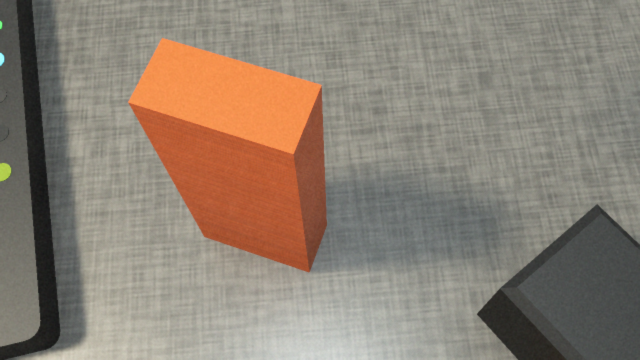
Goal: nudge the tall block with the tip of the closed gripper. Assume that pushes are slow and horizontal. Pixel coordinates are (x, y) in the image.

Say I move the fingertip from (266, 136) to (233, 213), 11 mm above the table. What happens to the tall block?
It slides, and turns counterclockwise by about 40° (seen from above).

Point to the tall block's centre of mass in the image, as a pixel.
(249, 177)
